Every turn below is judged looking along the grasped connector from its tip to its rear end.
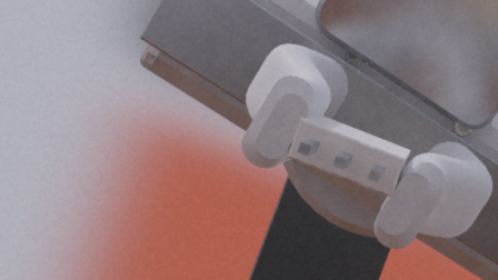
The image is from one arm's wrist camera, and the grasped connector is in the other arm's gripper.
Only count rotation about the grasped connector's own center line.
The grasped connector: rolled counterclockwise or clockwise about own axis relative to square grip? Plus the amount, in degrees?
Counterclockwise, 12°
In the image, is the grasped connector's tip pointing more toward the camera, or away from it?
Toward
